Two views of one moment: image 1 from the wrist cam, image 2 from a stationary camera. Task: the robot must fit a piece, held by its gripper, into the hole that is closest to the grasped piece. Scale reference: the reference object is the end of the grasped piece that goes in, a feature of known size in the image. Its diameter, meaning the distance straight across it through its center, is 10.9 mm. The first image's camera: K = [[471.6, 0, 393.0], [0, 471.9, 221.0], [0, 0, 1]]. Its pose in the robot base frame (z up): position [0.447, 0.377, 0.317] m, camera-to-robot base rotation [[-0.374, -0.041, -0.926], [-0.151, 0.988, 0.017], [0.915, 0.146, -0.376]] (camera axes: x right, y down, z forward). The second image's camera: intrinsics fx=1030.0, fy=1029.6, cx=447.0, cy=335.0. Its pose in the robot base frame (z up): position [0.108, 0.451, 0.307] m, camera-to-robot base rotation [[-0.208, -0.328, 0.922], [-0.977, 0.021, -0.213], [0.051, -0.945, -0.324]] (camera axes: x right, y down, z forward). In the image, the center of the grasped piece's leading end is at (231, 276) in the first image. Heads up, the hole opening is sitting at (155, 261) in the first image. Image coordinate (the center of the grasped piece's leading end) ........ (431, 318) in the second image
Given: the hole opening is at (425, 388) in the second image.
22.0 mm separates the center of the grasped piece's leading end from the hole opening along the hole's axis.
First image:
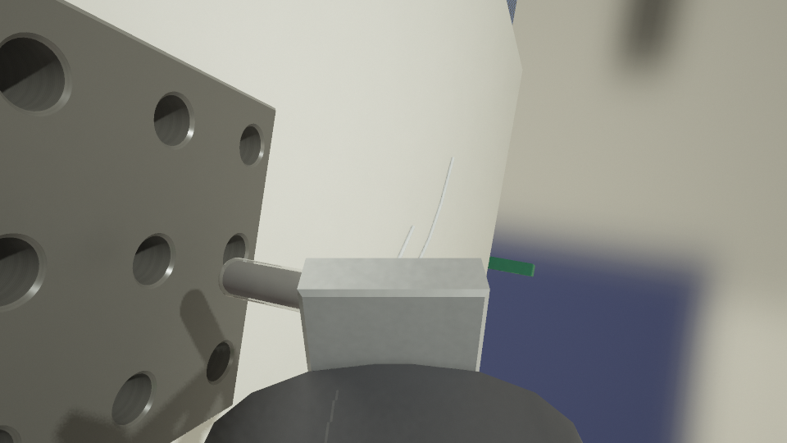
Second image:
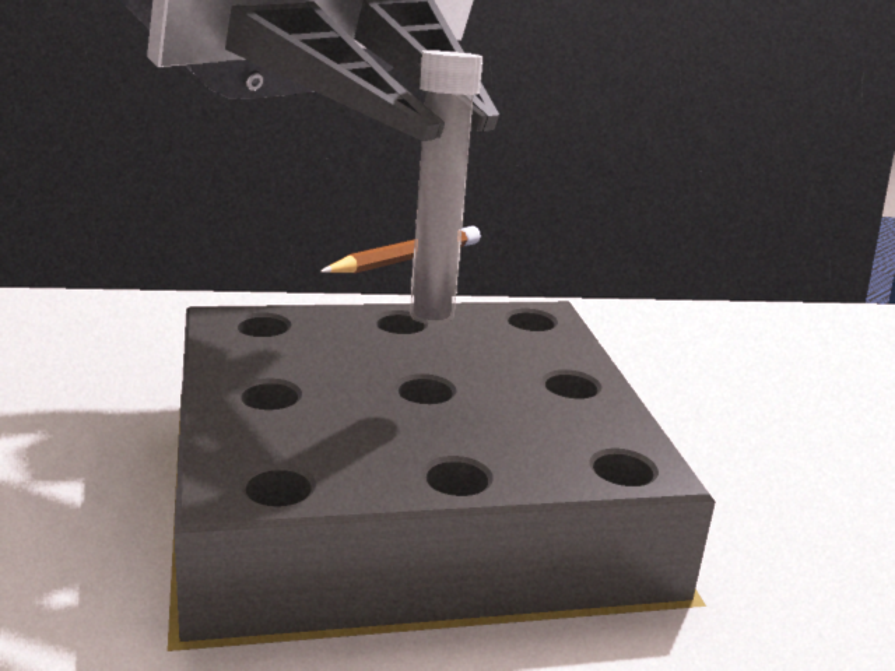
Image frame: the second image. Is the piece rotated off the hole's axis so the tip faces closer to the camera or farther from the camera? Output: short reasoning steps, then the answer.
If it were straight, the piece would be seen about 65° from end-on
It's seen about 72° from end-on
Its back end leans 72 - 65 = 7° farther from the camera, so its tip points closer to the camera
Answer: Closer

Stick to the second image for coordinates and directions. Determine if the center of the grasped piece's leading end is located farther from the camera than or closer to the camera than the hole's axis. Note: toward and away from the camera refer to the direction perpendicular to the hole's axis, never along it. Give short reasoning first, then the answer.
The second image: tip at (431, 318), hole at (425, 388)
The first image: tip at (231, 276), hole at (155, 261)
Let g be the gap along the axis, d the offset away from the second image's camera, and s the offset to the right in the second image
s ≈ 0.2 mm
In the second image it looks 17.3 mm out along the axis: 0.87 g + 0.49 d = 17.3
In the first image it looks 19.3 mm out along the axis: 0.76 g - 0.64 d + 0.01 s = 19.3
Solving: g = 22.1 mm, d = -3.9 mm
Answer: Closer

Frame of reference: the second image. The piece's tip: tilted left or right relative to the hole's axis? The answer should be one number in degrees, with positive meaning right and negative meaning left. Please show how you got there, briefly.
Tip at (431, 318)
50 mm back along its center line: (448, 110)
If it were straight, that would be at (447, 115)
The difference has a component of 0.3 px right
At about 4.43 px/mm, that's 0.3 / 4.43 = 0.1 mm
Its back end leans asin(0.1 / 50) = 0° that way
Answer: 0
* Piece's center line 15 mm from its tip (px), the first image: (275, 285)
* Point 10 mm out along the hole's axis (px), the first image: (185, 267)
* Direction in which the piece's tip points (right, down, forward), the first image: [-0.92, -0.12, 0.38]
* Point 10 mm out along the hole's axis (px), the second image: (428, 354)
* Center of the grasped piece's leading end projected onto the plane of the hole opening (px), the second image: (425, 396)
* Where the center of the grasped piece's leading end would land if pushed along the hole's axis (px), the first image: (165, 262)
